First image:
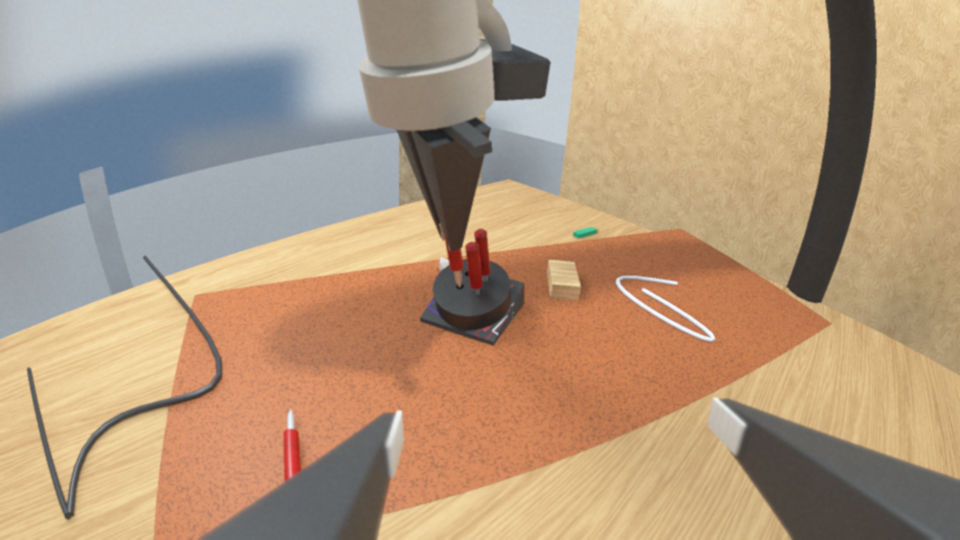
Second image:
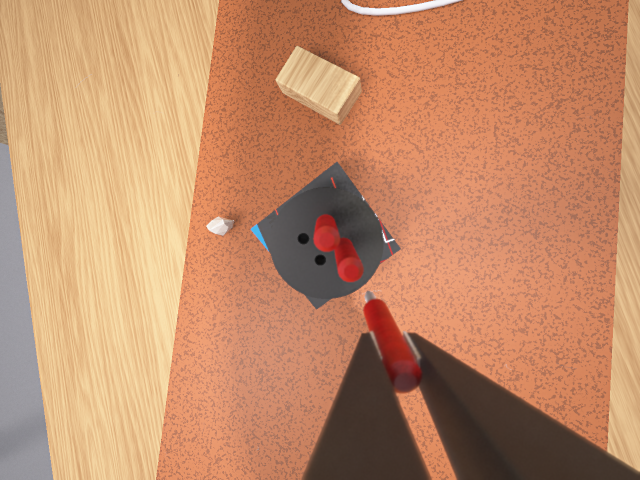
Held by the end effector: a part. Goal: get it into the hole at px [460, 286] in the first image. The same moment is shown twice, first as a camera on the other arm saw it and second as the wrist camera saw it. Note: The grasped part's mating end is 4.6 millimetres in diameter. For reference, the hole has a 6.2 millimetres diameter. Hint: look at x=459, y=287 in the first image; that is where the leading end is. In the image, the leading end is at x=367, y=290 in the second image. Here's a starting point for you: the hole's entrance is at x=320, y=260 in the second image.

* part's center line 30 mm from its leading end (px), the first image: x=454, y=255
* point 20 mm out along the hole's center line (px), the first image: x=457, y=268
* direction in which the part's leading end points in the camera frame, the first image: [0.09, 0.69, 0.72]
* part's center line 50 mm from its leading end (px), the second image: x=394, y=355
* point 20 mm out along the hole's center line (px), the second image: x=319, y=271
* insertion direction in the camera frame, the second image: [0.00, -0.19, 0.98]
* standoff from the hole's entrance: 24.5 mm
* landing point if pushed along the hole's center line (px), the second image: x=360, y=274
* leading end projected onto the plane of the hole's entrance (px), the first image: x=463, y=309

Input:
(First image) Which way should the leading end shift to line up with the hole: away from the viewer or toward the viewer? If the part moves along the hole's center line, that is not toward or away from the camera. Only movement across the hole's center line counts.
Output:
away

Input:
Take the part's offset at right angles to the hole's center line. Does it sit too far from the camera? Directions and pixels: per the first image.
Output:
No.

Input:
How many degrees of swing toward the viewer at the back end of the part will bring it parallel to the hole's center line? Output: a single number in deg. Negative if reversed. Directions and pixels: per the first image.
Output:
0
